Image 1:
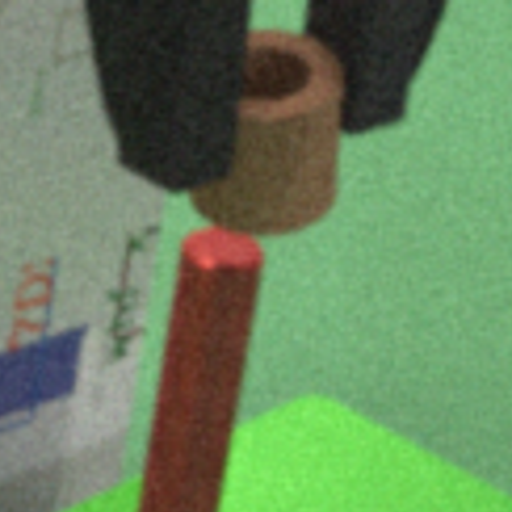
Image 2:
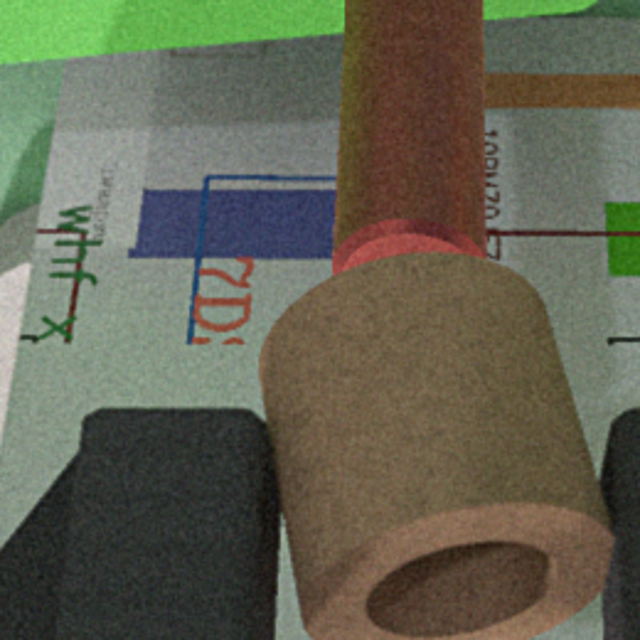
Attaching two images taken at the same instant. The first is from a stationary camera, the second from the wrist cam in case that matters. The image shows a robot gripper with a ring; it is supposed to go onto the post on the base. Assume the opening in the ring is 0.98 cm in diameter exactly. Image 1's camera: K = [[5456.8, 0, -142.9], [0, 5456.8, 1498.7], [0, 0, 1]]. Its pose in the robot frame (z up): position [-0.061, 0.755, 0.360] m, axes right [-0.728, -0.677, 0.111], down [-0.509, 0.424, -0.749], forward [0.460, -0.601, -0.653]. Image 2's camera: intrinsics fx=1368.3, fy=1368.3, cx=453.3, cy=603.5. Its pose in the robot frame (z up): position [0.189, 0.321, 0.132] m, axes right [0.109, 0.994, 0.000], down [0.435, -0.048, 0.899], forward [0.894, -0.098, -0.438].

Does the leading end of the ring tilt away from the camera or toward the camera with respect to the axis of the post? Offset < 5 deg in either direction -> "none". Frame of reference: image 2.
none

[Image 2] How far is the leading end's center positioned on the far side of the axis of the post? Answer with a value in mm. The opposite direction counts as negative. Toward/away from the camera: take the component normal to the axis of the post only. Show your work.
Image 2: leading end at (404, 350), post at (409, 280)
Image 1: leading end at (262, 193), post at (224, 245)
Let g be the gap along the axis, d the offset away from image 2's camera, and s the offset to the right in image 2
s ≈ -0.2 mm
In image 2 it looks 3.8 mm out along the axis: 0.77 g + 0.63 d = 3.8
In image 1 it looks 3.1 mm across the axis (right is positive): -0.72 d - 0.7 s = 3.1
Solving: g = 8.3 mm, d = -4.1 mm
Answer: -4.1

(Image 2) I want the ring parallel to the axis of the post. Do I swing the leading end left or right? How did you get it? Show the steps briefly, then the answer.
Leading end at (404, 350)
10 mm back along its center line: (440, 504)
If it were straight, that would be at (401, 509)
The difference has a component of 39.4 px right
At about 19.39 px/mm, that's 39.4 / 19.39 = 2.0 mm
Its tail end leans asin(2.0 / 10) = 12° that way, so its leading end points left
Answer: Right
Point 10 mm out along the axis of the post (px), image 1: (238, 162)
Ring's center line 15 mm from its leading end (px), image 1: (265, 75)
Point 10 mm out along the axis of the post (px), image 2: (407, 419)
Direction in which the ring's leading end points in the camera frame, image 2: [-0.20, -0.87, 0.44]
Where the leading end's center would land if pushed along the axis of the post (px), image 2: (406, 233)
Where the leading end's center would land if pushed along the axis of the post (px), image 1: (250, 261)

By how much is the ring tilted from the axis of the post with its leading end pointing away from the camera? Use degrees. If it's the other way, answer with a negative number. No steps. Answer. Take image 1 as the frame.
10

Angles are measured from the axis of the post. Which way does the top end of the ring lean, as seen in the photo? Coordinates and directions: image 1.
Left

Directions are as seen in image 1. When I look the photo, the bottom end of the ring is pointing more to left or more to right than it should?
right
